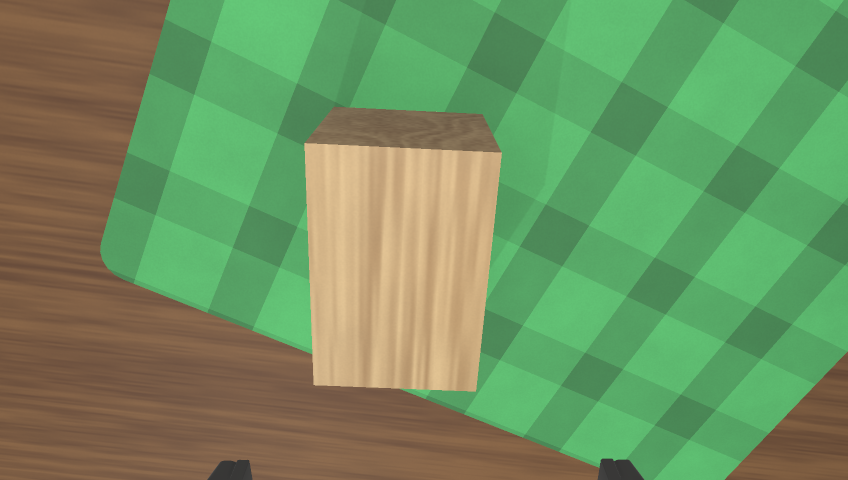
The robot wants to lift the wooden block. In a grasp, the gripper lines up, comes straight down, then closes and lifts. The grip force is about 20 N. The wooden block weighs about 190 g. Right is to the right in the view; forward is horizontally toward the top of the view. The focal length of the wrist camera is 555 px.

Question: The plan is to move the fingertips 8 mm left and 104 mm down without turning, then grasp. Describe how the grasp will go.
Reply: It's held firmly, and lifts cleanly.

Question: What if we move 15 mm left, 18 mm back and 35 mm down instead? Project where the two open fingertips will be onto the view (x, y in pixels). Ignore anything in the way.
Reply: (243, 421) and (497, 420)
